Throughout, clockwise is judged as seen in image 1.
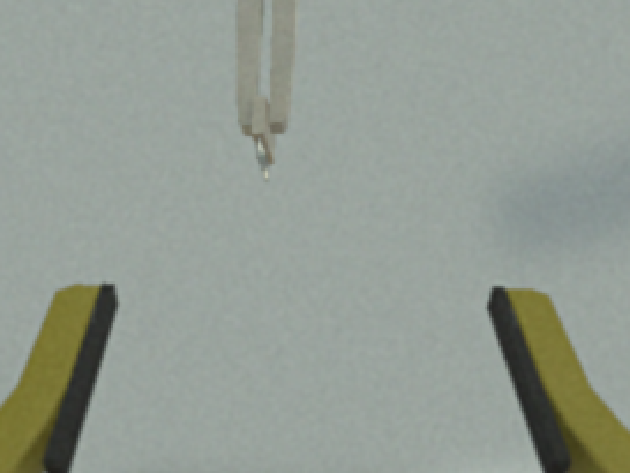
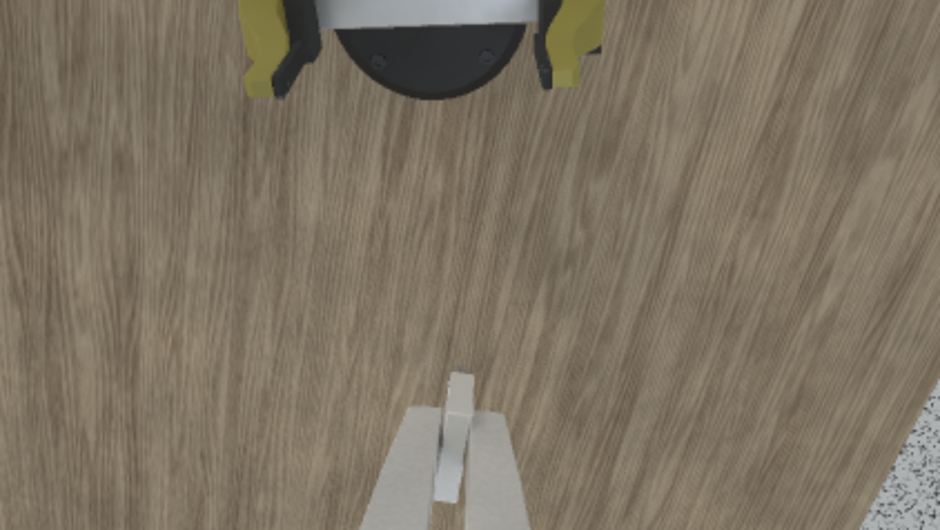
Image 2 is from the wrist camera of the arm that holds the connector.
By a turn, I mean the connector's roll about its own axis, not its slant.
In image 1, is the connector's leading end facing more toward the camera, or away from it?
Toward
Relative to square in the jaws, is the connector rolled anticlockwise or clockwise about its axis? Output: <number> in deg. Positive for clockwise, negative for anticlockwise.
-5
